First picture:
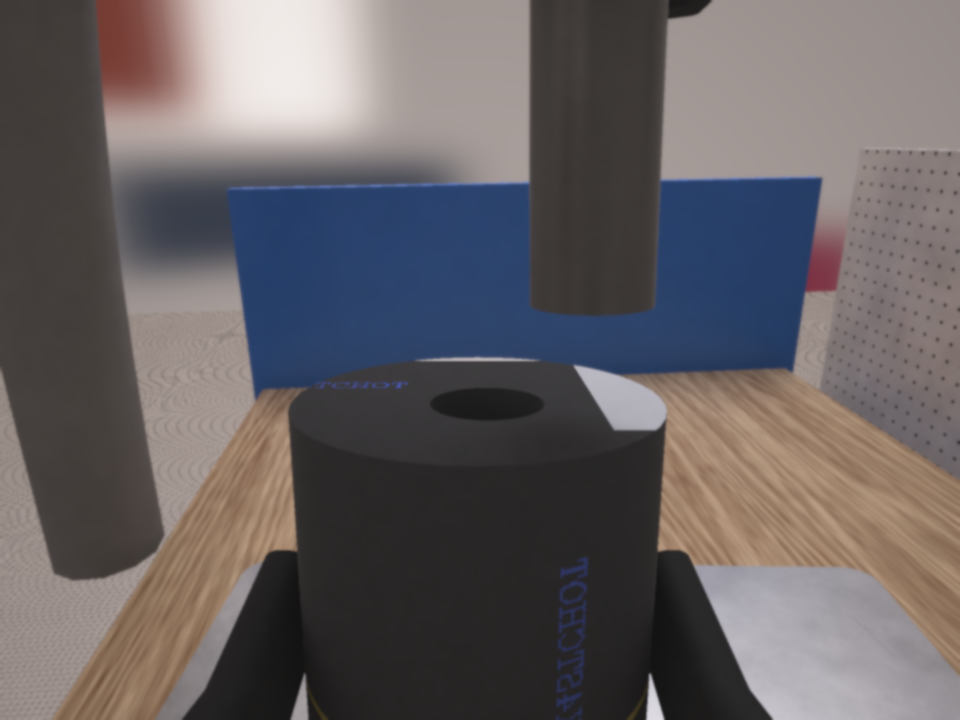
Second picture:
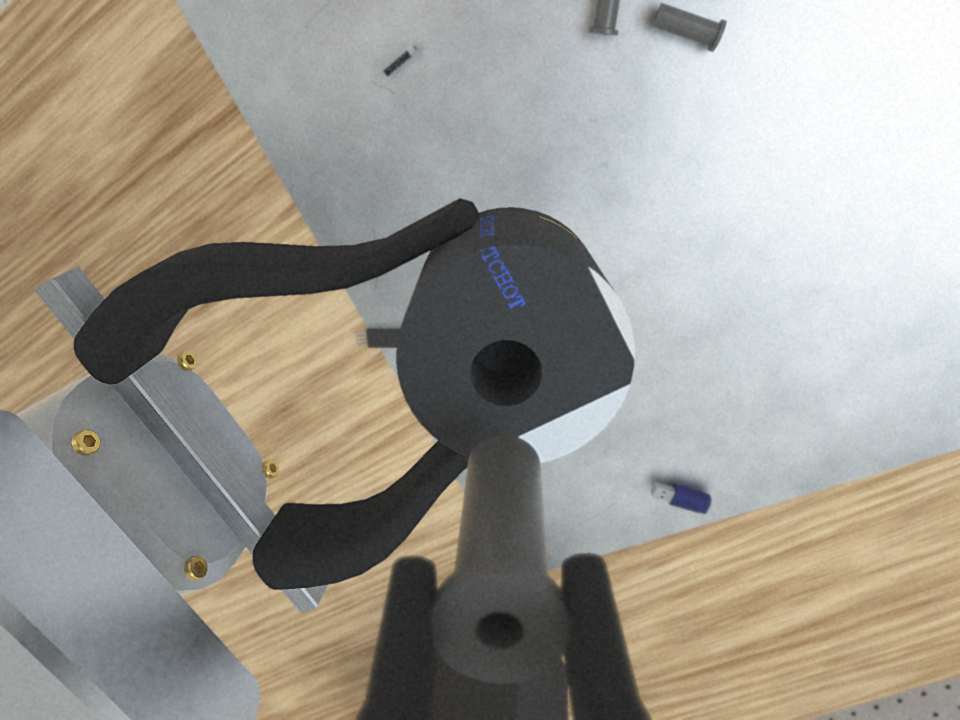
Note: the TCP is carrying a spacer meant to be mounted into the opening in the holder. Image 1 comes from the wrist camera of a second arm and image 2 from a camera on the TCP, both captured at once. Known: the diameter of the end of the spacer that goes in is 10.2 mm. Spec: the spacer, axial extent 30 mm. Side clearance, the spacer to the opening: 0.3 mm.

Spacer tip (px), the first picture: (591, 304)
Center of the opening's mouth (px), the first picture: (487, 402)
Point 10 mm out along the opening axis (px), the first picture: (487, 296)
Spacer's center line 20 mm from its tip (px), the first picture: (596, 42)
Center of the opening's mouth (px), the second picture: (506, 373)
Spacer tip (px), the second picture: (504, 466)
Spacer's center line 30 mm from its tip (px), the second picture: (499, 628)
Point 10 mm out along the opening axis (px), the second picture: (508, 403)
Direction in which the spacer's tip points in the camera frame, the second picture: [0.05, -0.37, 0.93]
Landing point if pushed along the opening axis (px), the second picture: (502, 432)
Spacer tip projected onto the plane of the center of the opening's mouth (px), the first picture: (586, 419)

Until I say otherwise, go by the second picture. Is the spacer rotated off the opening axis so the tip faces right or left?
Right

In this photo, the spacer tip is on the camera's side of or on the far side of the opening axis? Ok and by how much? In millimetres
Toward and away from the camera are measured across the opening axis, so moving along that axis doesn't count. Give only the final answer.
Far side, 10 mm

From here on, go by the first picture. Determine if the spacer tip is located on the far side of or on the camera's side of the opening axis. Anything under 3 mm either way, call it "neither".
Camera's side
